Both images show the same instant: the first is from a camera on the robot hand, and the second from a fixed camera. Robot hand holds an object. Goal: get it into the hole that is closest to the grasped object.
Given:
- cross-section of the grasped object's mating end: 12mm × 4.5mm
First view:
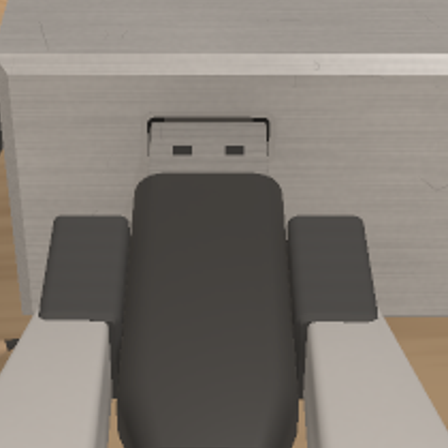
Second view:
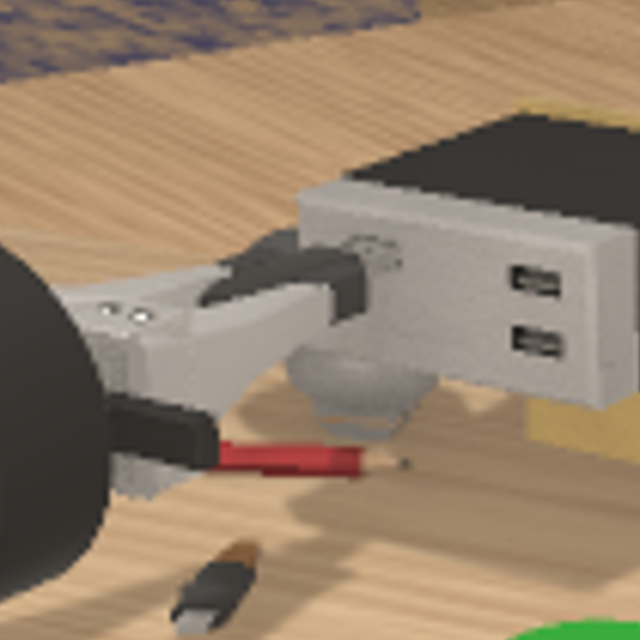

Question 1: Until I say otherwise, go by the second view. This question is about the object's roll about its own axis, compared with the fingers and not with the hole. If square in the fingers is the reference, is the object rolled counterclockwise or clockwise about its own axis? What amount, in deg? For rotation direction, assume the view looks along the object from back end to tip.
0 degrees
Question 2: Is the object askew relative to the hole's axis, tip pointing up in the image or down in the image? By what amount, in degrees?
0 degrees
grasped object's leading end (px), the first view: [208, 139]
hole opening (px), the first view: [208, 138]
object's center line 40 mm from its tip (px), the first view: [207, 403]
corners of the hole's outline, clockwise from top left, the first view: [147, 116], [270, 117], [268, 160], [148, 160]
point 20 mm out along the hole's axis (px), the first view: [208, 253]
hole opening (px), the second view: [376, 251]
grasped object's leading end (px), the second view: [376, 251]
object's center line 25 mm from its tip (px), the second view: [295, 282]
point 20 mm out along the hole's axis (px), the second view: [312, 275]
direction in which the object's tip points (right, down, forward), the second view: [0.54, -0.30, 0.78]
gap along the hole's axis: 0.1 mm
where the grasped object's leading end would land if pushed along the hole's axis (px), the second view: [376, 251]
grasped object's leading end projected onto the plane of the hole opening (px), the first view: [208, 138]
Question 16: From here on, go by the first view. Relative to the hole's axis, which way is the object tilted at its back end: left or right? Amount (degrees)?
0 degrees
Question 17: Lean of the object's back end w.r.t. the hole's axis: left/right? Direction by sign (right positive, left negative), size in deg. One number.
0
